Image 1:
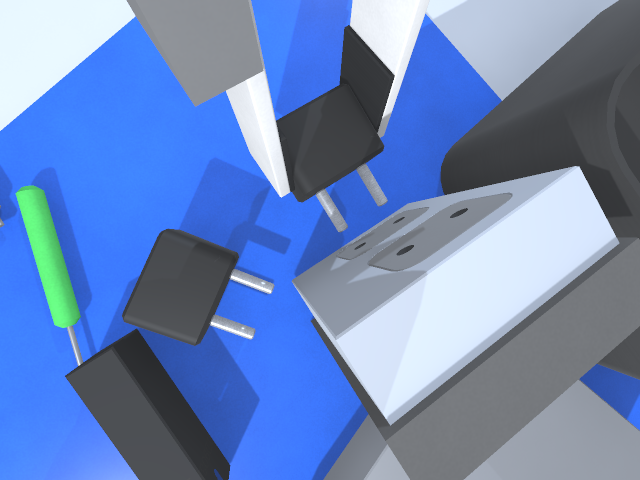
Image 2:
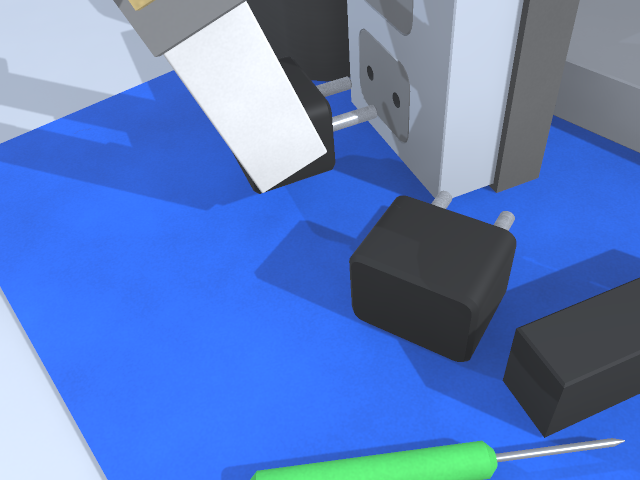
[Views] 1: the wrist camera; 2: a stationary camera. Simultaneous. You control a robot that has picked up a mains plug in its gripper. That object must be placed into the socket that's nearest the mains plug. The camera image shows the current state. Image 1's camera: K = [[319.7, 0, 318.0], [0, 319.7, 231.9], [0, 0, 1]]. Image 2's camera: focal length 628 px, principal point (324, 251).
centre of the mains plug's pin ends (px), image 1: (363, 217)
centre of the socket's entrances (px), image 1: (379, 233)
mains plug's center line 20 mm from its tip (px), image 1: (336, 172)
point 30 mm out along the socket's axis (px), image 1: (339, 166)
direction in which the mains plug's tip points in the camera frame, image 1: [0.53, 0.85, 0.08]
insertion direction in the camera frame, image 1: [0.53, 0.85, 0.09]
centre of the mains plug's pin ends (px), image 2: (362, 96)
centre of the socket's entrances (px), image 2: (382, 86)
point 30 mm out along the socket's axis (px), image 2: (299, 111)
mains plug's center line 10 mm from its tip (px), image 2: (334, 104)
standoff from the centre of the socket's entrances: 8.7 mm
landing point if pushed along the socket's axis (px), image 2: (385, 89)
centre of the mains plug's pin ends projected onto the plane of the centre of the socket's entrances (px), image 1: (375, 236)
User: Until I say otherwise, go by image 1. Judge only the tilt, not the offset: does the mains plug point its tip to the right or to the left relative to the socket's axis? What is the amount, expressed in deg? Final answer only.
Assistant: 0.2° right
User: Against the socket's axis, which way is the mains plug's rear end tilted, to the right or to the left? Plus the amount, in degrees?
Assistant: 0.2° left
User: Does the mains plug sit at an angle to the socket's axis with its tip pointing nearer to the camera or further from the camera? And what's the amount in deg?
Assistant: 0.3° nearer
